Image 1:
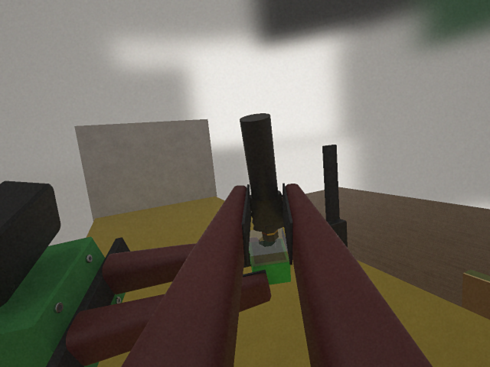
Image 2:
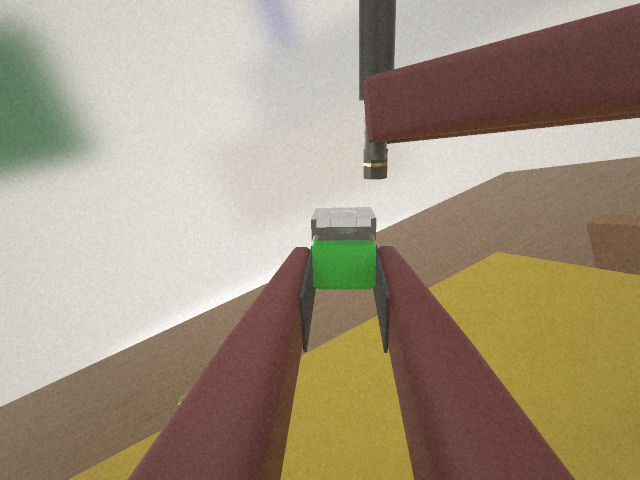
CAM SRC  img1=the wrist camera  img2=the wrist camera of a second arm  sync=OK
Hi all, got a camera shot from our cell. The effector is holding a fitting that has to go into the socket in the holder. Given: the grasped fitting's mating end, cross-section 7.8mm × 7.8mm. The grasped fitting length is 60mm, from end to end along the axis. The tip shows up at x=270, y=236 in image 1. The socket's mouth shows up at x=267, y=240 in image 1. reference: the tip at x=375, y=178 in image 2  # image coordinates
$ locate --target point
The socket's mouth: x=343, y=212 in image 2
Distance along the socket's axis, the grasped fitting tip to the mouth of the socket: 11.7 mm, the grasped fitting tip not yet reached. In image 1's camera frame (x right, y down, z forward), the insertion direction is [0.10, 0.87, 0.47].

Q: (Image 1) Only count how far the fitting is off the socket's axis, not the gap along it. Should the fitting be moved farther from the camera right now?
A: Yes
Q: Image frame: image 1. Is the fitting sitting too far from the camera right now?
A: No
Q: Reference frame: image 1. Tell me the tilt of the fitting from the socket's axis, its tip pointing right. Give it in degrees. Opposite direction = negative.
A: 3
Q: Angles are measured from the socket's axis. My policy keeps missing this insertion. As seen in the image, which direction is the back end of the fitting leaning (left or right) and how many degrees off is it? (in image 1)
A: Left, 3 degrees
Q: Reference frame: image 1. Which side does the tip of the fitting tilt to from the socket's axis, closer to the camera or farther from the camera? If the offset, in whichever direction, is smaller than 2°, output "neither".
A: neither
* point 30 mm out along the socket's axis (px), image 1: x=263, y=194
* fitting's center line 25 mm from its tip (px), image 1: x=264, y=194
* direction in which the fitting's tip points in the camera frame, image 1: [0.15, 0.87, 0.47]
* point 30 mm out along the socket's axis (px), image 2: x=342, y=122
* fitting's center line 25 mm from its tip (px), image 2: x=376, y=98
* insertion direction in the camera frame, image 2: [0.03, 0.96, 0.26]
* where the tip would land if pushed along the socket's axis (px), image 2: x=374, y=211
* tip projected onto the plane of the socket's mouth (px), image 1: x=271, y=254
